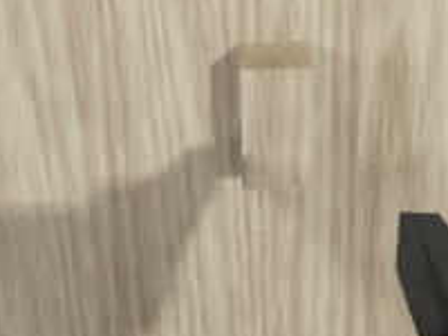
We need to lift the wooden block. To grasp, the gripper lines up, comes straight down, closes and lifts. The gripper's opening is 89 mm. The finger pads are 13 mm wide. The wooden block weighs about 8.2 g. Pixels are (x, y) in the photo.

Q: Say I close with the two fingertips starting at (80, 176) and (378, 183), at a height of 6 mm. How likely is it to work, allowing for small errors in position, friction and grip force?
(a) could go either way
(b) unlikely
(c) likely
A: b
